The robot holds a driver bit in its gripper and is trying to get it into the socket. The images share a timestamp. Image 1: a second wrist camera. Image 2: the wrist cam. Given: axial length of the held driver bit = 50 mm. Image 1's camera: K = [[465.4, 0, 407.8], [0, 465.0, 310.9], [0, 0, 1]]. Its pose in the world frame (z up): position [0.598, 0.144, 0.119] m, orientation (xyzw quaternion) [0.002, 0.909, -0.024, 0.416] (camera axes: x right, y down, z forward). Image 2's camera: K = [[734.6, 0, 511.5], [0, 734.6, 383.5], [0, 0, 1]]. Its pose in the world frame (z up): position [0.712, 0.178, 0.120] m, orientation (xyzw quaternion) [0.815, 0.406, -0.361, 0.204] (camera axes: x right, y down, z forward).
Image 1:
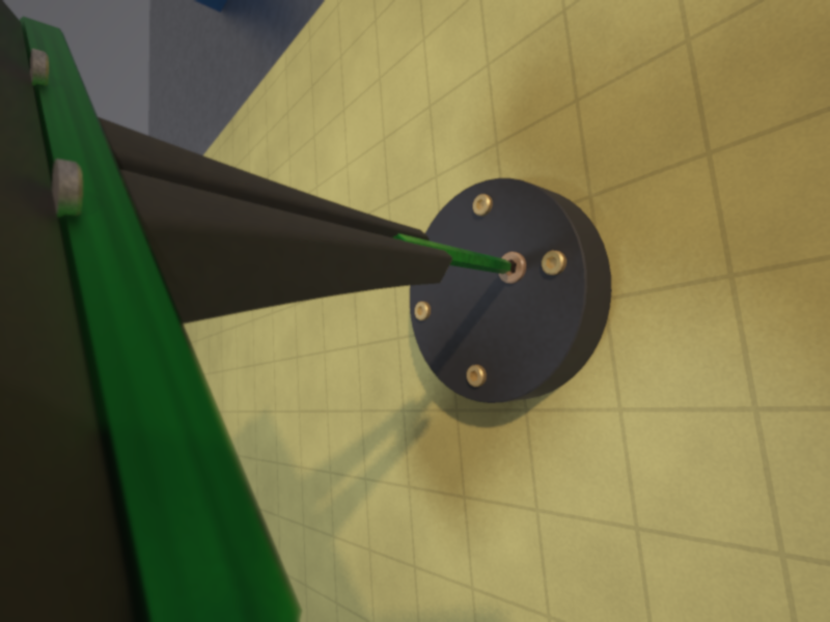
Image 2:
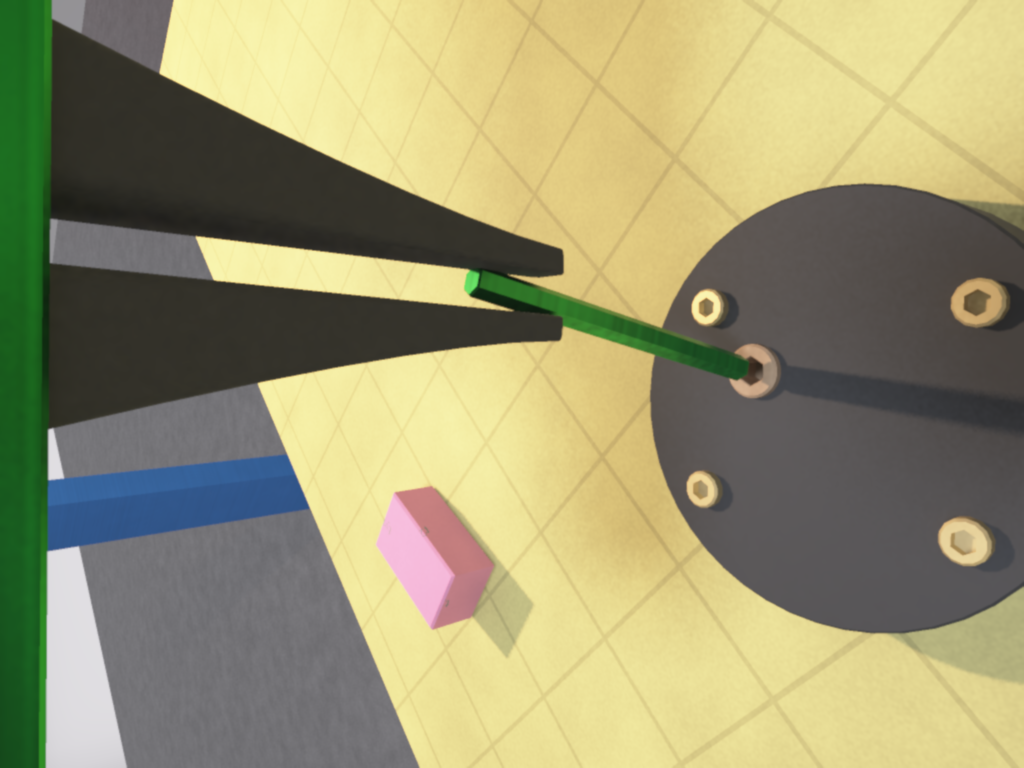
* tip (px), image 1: [504, 266]
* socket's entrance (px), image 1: [509, 267]
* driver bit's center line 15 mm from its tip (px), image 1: [480, 261]
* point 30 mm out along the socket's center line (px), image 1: [430, 254]
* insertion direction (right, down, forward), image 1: [0.76, 0.04, 0.65]
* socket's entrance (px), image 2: [750, 371]
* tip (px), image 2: [739, 368]
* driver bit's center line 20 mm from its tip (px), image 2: [649, 338]
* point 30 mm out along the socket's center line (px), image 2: [627, 377]
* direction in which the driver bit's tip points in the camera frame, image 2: [0.81, 0.20, 0.55]
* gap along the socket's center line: 2.9 mm
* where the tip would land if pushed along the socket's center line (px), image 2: [749, 367]
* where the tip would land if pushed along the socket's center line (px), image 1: [511, 267]

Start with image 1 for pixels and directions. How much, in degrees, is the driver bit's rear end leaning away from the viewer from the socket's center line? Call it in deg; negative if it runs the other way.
-15

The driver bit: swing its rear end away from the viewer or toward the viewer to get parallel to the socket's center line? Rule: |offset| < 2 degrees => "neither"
away

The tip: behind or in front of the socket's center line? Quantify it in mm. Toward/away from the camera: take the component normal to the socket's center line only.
in front, 0.5 mm

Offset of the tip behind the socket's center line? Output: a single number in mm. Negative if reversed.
-0.5

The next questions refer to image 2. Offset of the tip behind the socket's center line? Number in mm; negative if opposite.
0.1

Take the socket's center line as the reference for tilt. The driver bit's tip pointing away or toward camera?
toward

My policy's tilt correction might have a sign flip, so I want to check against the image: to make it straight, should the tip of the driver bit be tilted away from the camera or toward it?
The tip should be tilted away from the camera.
